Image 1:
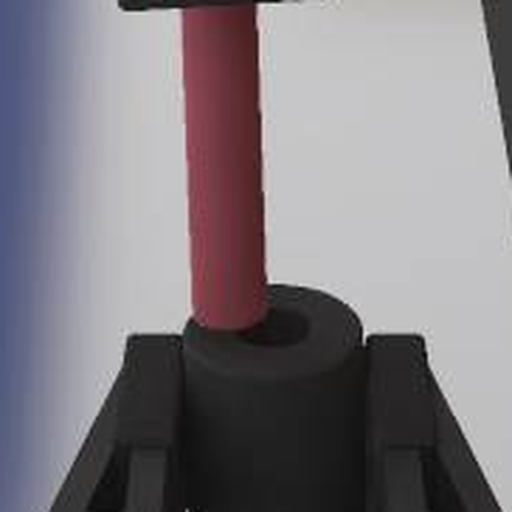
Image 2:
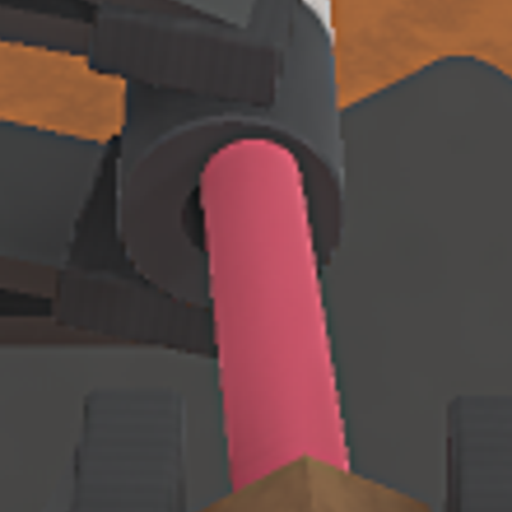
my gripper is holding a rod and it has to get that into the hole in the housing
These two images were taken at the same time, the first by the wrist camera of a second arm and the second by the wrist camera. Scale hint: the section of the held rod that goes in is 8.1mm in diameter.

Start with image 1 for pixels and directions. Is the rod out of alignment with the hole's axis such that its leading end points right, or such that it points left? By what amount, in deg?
0°
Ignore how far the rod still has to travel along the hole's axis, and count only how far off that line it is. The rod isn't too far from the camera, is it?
Yes, it is.
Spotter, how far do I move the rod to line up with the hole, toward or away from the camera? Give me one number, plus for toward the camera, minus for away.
+1 mm
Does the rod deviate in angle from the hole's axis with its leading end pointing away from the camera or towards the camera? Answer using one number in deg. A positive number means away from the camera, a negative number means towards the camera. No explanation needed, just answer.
-4
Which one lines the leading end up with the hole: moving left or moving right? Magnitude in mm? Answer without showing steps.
right, 5 mm
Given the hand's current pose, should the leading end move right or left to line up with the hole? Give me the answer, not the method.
right
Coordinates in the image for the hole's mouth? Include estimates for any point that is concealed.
[272, 327]
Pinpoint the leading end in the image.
[230, 317]
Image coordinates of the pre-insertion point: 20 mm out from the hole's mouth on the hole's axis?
[268, 148]
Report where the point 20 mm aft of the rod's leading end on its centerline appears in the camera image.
[223, 134]
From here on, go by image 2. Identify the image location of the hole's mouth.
[231, 217]
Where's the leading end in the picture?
[250, 177]
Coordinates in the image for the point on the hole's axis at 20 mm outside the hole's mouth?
[232, 379]
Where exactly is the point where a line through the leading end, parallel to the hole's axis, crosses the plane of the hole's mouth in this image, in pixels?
[250, 171]
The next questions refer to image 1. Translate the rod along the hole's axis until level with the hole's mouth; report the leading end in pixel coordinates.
[230, 323]
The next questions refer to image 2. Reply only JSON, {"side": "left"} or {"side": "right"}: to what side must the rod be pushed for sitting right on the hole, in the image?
{"side": "left"}
